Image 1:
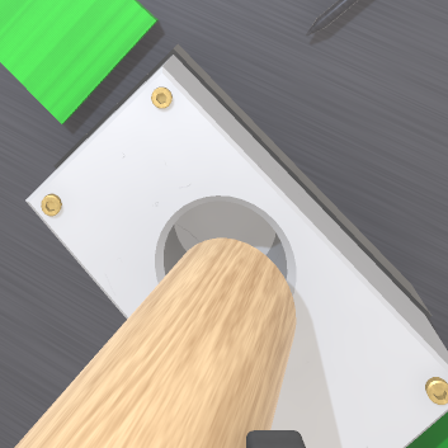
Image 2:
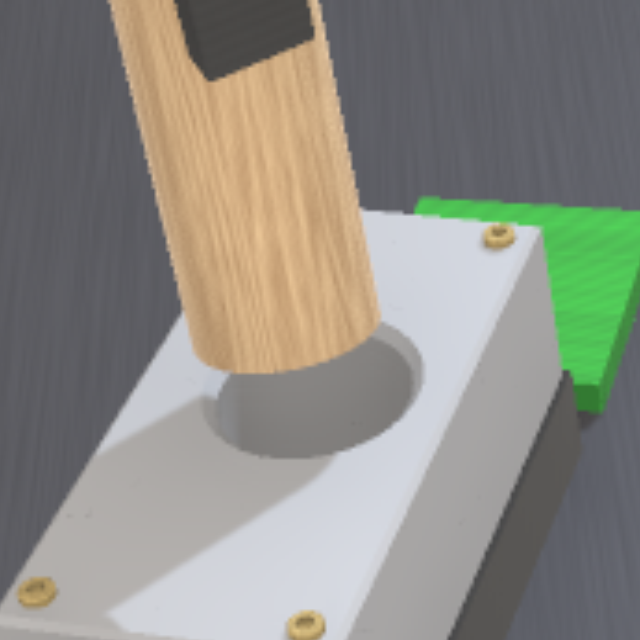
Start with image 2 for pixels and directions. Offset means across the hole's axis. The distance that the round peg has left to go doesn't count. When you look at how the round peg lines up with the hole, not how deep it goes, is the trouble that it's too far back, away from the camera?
No
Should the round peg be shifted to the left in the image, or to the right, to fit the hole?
It should be shifted to the right.
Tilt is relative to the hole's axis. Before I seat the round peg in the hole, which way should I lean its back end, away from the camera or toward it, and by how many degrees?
Toward the camera, by 13 degrees.
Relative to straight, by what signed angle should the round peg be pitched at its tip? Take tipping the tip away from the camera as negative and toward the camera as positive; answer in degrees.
-13°
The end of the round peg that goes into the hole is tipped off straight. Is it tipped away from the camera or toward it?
toward
